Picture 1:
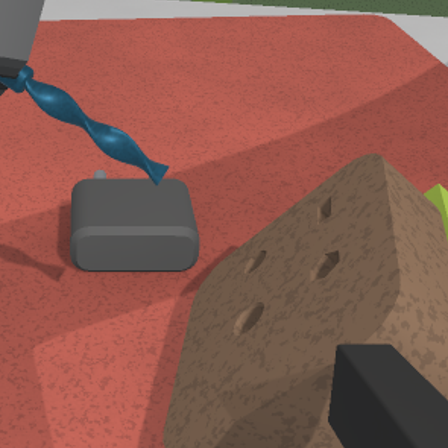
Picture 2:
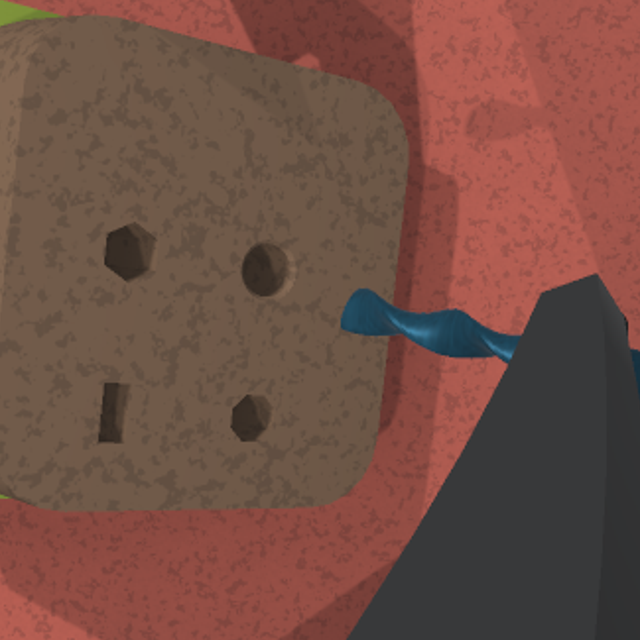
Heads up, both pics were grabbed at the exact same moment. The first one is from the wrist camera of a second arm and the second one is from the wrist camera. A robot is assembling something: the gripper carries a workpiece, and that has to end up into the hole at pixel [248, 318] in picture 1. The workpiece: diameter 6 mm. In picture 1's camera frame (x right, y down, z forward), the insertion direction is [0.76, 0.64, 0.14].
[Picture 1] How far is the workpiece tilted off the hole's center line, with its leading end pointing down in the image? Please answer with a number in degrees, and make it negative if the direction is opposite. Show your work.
Leading end at [163, 176]
30 mm back along its center line: [44, 94]
If it were straight, that would be at [53, 80]
The difference has a component of 15.8 px down in the image
At about 4.9 px/mm, that's 15.8 / 4.9 = 3.2 mm
Its tail end leans asin(3.2 / 30) = 6° that way, so its leading end points up in the image
Final answer: -6
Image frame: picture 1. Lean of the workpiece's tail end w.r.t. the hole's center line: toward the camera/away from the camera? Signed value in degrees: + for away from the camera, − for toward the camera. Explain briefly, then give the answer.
If it were straight, the workpiece would be seen about 78° from end-on
It's seen about 86° from end-on
Its tail end leans 86 - 78 = 8° away from the camera, so its leading end points toward the camera
Final answer: 8
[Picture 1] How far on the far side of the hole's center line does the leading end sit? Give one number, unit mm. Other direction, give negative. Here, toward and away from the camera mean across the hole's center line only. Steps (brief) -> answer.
Picture 1: leading end at [163, 176], hole at [248, 318]
Picture 2: leading end at [352, 308], hole at [269, 270]
Let g be the gap along the axis, d the offset away from picture 1's camera, and s the offset downward in picture 1
s ≈ -11.1 mm
In picture 1 it looks 31.7 mm out along the axis: 0.92 g + 0.4 d + 0.01 s = 31.7
In picture 2 it looks 3.6 mm across the axis (down is positive): 0.88 d - 0.48 s = 3.6
Solving: g = 35.4 mm, d = -2.0 mm
Final answer: -2.0
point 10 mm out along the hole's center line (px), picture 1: [214, 290]
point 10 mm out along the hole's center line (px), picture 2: [309, 275]
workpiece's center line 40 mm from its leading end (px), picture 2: [607, 369]
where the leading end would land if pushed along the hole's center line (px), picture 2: [200, 288]
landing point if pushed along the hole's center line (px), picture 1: [285, 282]
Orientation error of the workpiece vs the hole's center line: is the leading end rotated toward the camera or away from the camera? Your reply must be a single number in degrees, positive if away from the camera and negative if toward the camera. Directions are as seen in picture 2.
-10
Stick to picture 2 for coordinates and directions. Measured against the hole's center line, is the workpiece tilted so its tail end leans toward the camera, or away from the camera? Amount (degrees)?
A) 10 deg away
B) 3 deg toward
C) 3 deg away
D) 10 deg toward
A
